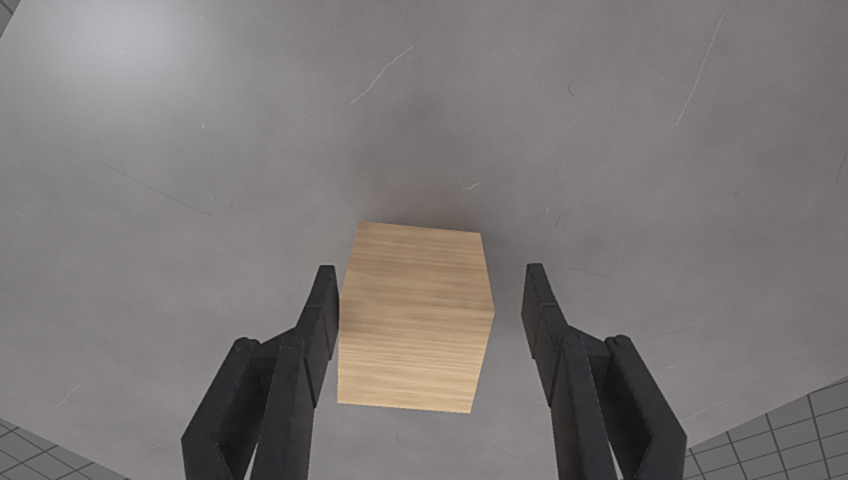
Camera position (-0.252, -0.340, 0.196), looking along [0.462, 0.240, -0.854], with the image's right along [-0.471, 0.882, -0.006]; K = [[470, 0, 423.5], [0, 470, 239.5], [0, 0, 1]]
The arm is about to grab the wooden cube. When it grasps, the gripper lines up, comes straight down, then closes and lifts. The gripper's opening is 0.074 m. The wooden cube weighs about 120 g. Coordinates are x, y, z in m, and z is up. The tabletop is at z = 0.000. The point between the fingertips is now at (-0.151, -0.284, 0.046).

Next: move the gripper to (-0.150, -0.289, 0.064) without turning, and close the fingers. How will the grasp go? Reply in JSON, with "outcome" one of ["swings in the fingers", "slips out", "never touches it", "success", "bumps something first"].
{"outcome": "never touches it"}
